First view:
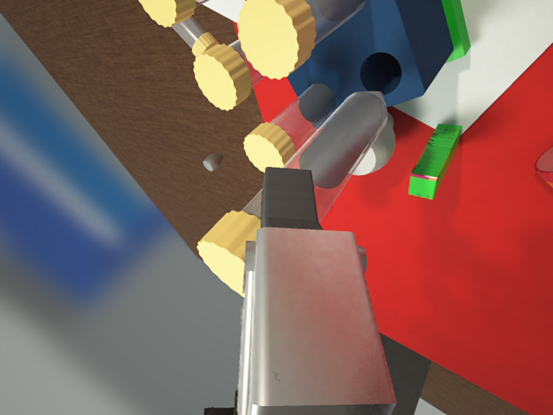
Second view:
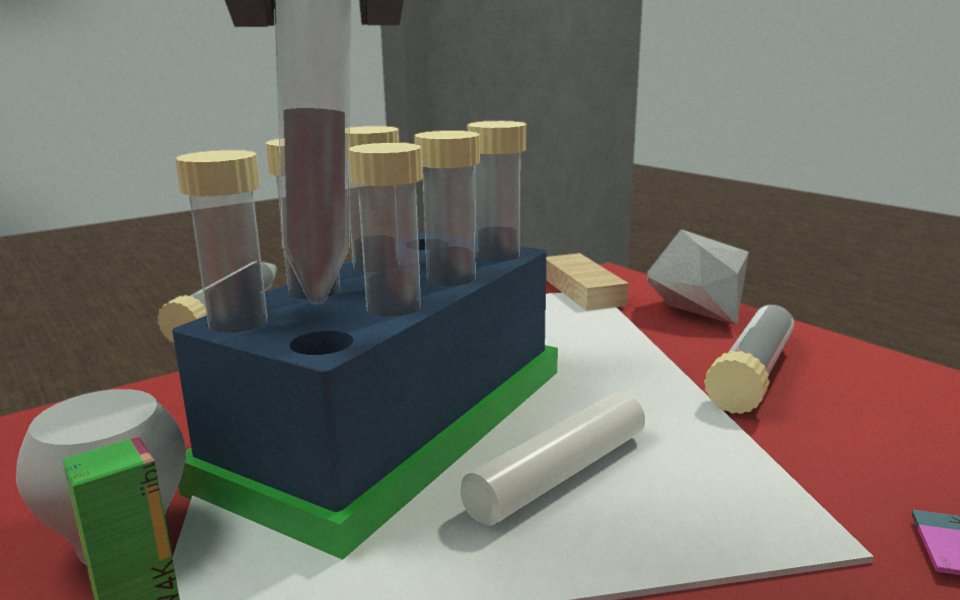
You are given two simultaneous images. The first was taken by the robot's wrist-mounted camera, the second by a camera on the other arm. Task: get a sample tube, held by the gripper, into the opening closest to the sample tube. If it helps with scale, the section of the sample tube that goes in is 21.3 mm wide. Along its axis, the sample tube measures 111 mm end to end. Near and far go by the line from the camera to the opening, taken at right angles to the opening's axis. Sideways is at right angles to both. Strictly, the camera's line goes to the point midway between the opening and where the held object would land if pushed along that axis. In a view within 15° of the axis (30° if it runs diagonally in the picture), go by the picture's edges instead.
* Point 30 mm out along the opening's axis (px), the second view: (314, 259)
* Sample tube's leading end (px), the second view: (317, 301)
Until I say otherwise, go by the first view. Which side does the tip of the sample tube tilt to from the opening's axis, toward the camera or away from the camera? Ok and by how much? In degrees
Away, 4°
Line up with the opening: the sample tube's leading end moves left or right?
Left
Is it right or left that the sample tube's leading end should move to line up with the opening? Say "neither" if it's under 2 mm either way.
Left
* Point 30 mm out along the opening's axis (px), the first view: (354, 103)
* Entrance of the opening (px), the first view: (379, 74)
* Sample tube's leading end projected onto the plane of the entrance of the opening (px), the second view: (321, 349)
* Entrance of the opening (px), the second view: (321, 342)
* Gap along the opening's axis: 17.4 mm
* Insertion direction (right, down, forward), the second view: [0.01, 0.94, 0.33]
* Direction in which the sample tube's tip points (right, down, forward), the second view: [-0.06, 0.94, 0.35]
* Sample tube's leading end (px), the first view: (377, 96)
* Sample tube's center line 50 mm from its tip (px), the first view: (333, 152)
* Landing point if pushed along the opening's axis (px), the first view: (391, 80)
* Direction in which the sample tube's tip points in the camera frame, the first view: [0.54, -0.65, 0.53]
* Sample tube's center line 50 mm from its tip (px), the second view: (314, 149)
